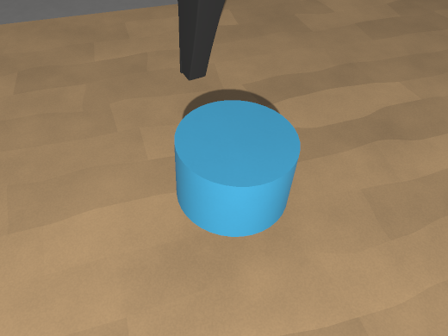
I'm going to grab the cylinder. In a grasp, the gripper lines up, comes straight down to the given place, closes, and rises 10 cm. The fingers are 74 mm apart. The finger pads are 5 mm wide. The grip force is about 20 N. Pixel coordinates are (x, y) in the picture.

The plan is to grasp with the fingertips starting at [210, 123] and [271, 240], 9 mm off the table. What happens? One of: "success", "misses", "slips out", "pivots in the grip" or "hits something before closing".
success
